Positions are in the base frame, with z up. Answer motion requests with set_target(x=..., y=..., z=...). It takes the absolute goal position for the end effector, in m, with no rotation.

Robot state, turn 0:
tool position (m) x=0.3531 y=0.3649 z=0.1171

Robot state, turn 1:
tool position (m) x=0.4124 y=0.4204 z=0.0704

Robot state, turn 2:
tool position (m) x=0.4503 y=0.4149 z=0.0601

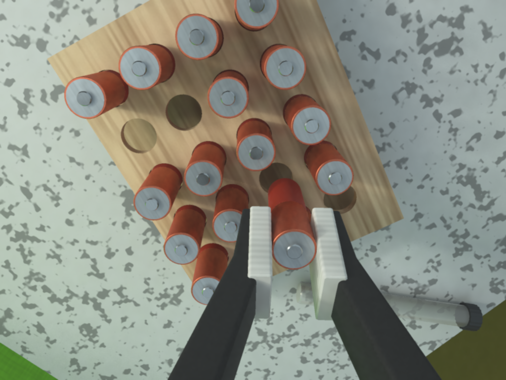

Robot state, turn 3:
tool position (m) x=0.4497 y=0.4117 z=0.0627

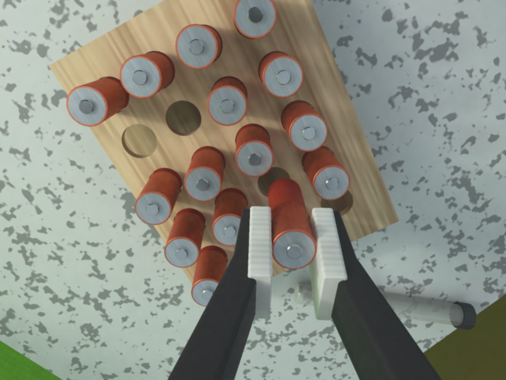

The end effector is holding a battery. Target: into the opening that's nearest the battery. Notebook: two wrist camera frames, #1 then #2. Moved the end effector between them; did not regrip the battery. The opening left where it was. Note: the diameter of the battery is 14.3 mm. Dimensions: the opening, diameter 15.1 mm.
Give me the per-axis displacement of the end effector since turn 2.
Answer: x=-0.0006 y=-0.0032 z=0.0026
